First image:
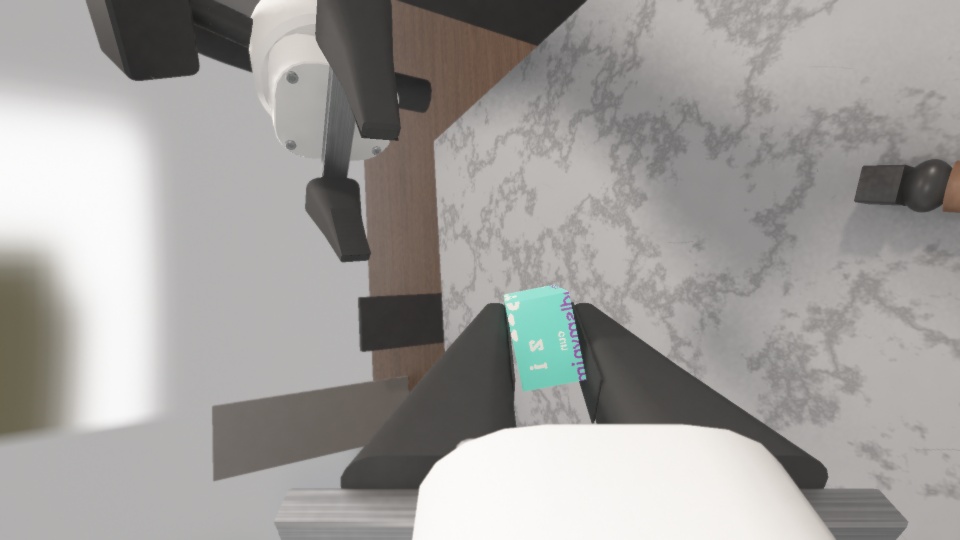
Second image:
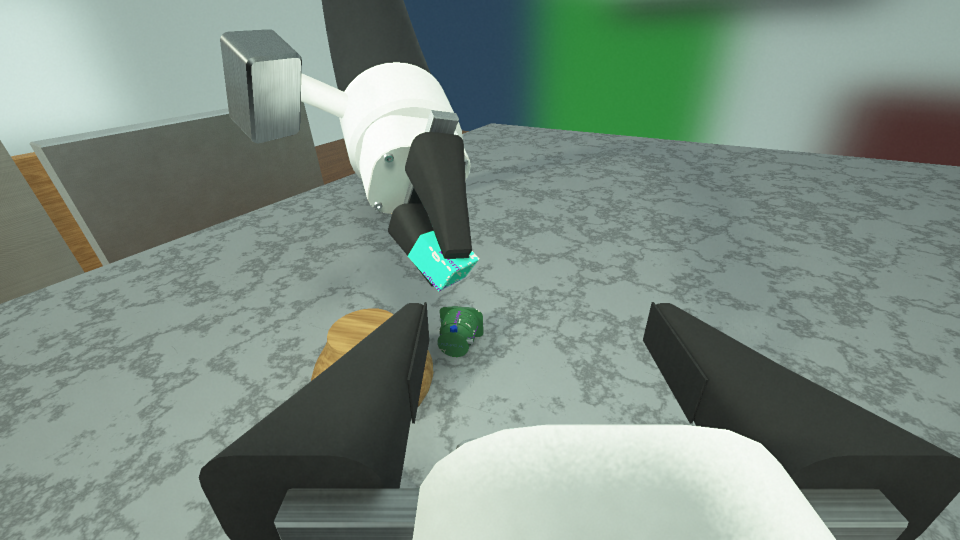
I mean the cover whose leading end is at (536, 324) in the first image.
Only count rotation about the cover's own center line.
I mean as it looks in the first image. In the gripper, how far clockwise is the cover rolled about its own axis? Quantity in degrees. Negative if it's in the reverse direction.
-12
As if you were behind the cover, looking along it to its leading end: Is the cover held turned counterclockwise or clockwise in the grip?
counterclockwise
